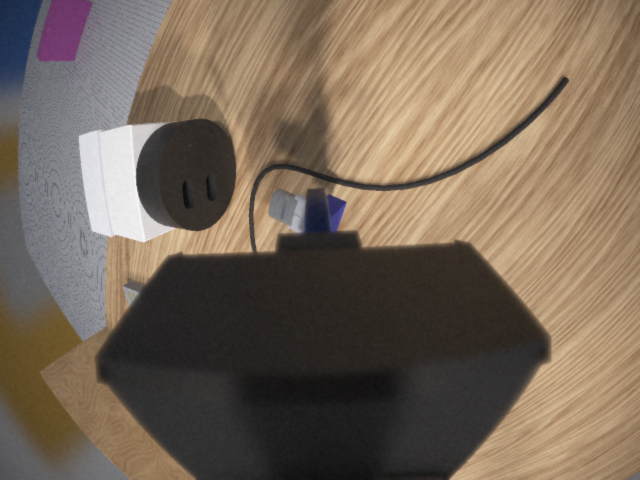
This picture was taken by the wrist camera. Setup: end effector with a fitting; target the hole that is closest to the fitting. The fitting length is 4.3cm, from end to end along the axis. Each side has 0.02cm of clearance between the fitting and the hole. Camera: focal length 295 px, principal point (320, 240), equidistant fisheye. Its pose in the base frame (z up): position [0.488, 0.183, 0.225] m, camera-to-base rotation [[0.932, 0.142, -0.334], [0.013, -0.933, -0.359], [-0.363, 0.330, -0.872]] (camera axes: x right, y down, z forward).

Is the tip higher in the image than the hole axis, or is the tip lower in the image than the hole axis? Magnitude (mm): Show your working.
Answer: Tip at (274, 202), hole at (211, 187)
Gap along the axis ≈ 59.0 mm
Pushed straight in, it lands at (207, 196)
Its miss has a component of 9.3 px down in the image
Scale that way ≈ 1.31 px/mm
Offset = 9.3 / 1.31 = 7.1 mm
So: 7.1 mm lower

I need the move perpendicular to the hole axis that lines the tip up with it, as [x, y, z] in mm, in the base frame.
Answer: [0.0, 5.8, -5.8]

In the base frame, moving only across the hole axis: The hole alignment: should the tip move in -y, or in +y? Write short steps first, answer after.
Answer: Move down in the image ≈ -7.1 mm, along [0.00, -0.97, 0.25]
Move away from the camera ≈ 4.2 mm, along [0.00, -0.25, -0.97]
y: -7.1 × -0.97 + 4.2 × -0.25 = 5.8 mm
So: +y

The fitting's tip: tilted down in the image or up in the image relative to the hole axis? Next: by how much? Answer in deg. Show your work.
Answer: Tip at (274, 202)
30 mm back along its center line: (314, 221)
If it were straight, that would be at (316, 206)
The difference has a component of 14.7 px down in the image
At about 1.62 px/mm, that's 14.7 / 1.62 = 9.1 mm
Its tail end leans asin(9.1 / 30) = 18° that way, so its tip points up in the image
So: 18° up

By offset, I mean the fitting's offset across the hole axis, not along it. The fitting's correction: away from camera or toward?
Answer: Away from the camera.

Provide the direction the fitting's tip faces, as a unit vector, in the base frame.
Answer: [-0.95, 0.31, -0.01]

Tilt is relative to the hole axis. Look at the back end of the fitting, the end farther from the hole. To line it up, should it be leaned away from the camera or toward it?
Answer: Toward it

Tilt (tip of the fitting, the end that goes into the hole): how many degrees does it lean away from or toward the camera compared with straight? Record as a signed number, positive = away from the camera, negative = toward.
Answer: -4°

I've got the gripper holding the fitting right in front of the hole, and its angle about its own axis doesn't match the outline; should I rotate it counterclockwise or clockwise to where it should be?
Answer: Rotate it 6° clockwise.

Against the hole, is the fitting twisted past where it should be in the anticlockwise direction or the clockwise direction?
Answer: anticlockwise

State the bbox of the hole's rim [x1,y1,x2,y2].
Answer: [206, 173, 216, 201]

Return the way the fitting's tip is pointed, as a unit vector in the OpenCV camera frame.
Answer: [-0.88, -0.43, 0.21]
